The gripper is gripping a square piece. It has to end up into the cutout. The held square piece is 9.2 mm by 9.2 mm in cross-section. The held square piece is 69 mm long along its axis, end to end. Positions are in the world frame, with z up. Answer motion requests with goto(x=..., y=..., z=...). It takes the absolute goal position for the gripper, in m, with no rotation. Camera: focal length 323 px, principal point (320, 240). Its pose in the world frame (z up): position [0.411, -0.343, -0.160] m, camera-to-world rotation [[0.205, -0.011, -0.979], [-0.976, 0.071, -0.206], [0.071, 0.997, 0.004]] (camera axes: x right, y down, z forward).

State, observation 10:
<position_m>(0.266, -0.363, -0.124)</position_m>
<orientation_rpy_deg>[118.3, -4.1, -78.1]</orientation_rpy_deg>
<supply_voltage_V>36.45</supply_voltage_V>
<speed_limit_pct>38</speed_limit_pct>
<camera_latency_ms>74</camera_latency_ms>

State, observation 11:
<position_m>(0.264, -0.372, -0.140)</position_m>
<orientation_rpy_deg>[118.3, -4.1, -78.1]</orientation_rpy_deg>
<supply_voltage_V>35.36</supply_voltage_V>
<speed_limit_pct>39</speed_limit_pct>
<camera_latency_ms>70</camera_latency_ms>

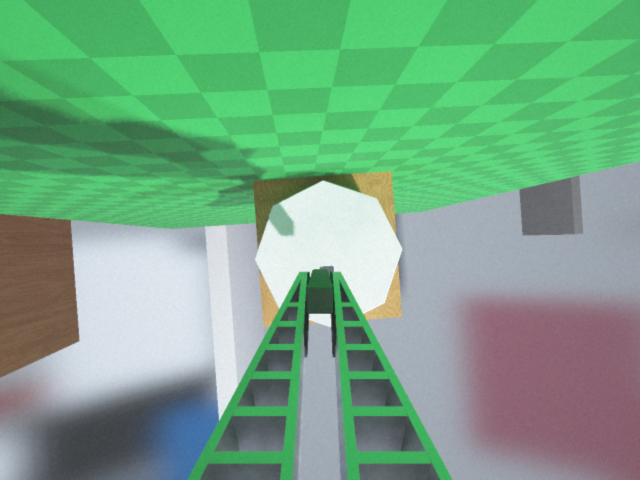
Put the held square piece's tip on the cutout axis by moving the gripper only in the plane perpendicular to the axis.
goto(x=0.265, y=-0.376, z=-0.139)
